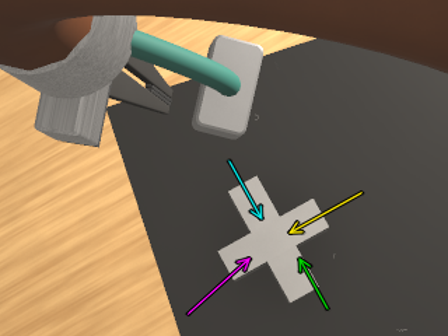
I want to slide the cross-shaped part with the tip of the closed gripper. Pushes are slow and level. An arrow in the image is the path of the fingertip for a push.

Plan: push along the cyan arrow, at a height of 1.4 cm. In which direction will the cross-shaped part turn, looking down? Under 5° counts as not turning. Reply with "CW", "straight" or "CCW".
straight

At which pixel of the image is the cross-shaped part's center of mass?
(273, 241)

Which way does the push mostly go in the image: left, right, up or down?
down

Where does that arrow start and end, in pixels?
From (229, 161) to (261, 218)
